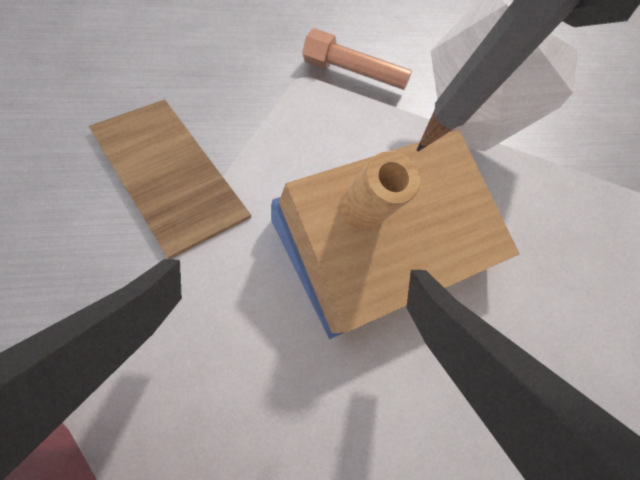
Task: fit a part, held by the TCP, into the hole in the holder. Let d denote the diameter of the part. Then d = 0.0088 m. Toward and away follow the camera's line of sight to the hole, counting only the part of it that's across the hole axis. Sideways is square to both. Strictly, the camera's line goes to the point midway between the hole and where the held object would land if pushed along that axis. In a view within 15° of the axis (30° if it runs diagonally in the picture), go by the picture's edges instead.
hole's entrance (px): (393, 176)
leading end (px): (417, 150)
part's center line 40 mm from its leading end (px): (511, 40)
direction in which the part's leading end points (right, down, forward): [-0.21, 0.31, 0.93]
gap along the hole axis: 18.7 mm
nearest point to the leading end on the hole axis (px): (420, 151)
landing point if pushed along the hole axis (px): (391, 176)
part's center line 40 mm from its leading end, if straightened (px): (515, 53)
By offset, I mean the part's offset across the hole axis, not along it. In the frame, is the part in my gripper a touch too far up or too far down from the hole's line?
up
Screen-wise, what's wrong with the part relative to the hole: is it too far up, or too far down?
It's too far up on the screen.
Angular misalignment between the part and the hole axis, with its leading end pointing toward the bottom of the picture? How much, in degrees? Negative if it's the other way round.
3.2
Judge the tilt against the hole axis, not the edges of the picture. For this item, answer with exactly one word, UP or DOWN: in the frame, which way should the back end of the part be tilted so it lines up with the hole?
DOWN
